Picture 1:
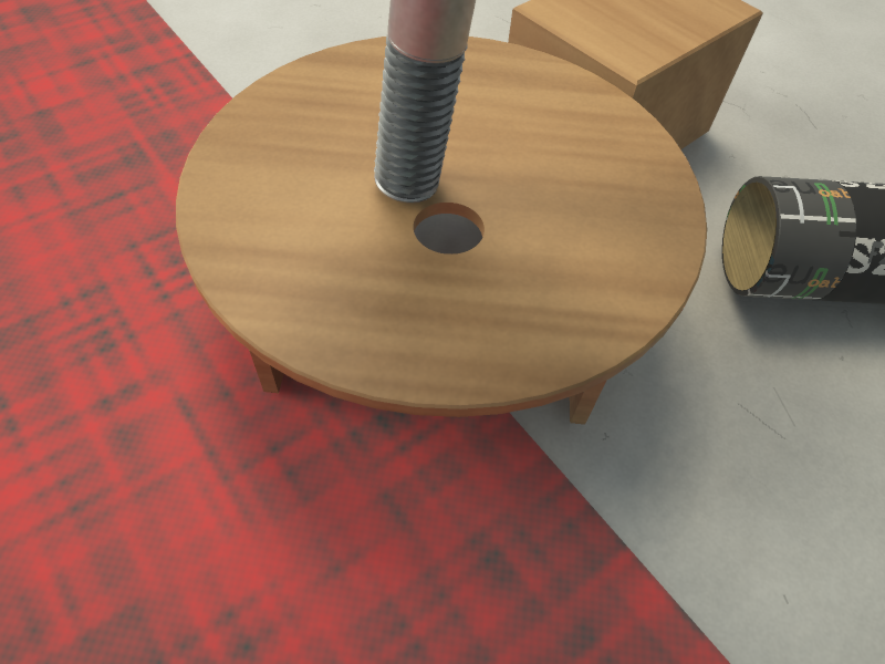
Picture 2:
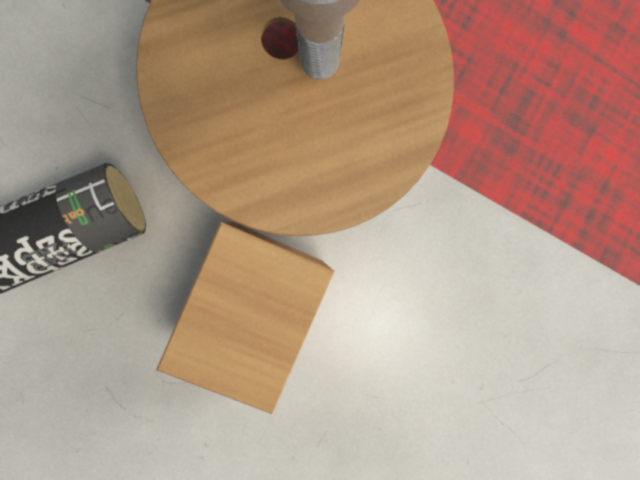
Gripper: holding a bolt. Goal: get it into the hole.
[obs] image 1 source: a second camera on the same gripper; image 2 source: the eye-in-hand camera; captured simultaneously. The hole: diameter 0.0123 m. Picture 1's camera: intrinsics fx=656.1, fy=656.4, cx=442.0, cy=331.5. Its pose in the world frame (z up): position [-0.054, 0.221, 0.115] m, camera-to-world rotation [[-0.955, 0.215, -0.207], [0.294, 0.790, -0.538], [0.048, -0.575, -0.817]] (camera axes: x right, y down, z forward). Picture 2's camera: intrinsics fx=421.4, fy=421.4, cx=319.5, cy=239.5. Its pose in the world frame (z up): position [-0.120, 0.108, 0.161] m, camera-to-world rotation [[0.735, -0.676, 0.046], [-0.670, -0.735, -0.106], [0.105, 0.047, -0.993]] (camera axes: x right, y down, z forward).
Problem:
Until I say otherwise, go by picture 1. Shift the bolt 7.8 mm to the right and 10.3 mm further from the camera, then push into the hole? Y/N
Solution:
No. That move goes the wrong way. Swing the bolt's back end 6.1° to the left, pivoting on its tip. Shift the bolt 7.8 mm to the right and 10.3 mm nearer to the camera. Then push it straight in.
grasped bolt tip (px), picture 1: (406, 181)
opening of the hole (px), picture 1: (448, 227)
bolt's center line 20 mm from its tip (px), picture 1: (420, 85)
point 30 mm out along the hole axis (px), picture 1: (461, 70)
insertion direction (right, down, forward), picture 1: [-0.05, 0.57, 0.82]
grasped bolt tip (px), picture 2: (320, 60)
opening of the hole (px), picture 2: (281, 38)
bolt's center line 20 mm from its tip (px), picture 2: (320, 32)
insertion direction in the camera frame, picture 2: [-0.11, -0.05, 0.99]
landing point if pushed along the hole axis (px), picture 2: (319, 61)
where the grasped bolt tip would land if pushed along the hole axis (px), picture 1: (406, 184)
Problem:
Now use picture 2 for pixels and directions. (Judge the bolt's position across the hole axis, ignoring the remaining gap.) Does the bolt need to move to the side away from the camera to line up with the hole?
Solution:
Yes
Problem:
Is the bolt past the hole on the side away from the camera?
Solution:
No
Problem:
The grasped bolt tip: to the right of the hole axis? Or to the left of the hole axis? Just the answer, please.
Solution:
right
